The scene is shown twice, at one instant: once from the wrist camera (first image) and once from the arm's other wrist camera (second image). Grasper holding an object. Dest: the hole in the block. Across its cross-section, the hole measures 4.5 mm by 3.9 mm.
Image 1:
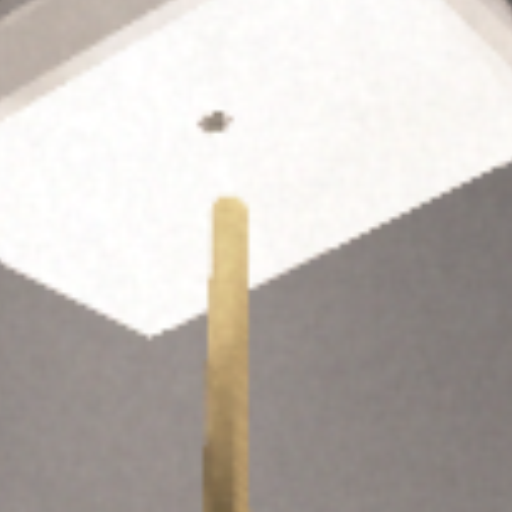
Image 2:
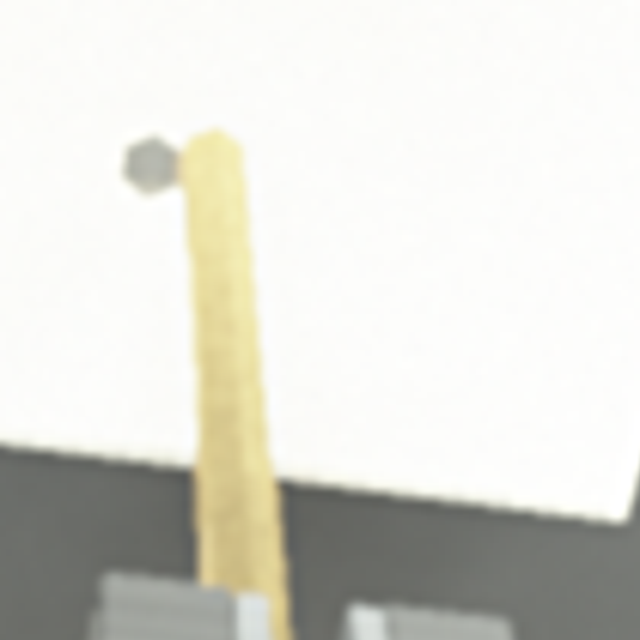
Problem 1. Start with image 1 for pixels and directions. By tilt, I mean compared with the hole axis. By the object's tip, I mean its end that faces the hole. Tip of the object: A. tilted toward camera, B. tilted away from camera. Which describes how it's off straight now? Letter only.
B

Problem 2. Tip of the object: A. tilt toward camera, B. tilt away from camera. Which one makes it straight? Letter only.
A

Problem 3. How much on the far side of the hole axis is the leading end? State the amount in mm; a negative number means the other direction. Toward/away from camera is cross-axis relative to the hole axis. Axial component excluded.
3

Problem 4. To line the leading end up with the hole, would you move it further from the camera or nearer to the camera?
Nearer

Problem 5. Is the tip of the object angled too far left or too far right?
Too far right

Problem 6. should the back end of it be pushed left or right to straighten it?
right
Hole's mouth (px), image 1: [214, 122]
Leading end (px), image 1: [229, 206]
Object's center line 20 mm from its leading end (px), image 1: [227, 341]
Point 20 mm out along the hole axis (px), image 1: [242, 282]
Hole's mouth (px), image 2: [150, 166]
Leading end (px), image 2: [212, 152]
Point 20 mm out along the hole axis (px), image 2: [206, 243]
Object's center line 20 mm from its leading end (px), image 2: [226, 352]
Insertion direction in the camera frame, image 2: [-0.14, -0.45, 0.88]
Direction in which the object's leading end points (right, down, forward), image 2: [-0.01, -0.73, 0.69]
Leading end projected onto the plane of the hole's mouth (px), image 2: [186, 122]
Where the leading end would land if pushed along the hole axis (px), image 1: [217, 139]
